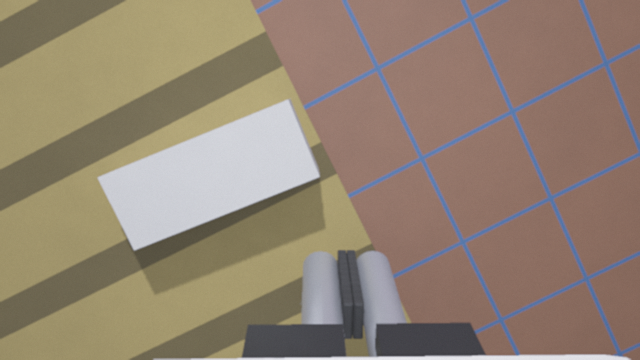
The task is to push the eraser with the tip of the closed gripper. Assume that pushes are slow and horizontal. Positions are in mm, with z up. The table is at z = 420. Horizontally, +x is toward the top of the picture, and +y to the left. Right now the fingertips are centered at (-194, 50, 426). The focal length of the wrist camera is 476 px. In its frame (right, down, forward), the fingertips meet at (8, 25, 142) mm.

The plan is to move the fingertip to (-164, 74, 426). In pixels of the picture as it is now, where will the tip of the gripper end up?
(263, 167)

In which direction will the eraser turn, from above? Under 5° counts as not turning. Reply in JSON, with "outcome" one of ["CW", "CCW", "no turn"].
{"outcome": "CCW"}

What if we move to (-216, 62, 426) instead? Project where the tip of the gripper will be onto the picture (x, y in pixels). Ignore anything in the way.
(306, 333)

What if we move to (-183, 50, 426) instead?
(346, 229)

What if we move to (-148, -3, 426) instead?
(534, 110)

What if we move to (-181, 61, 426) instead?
(307, 223)
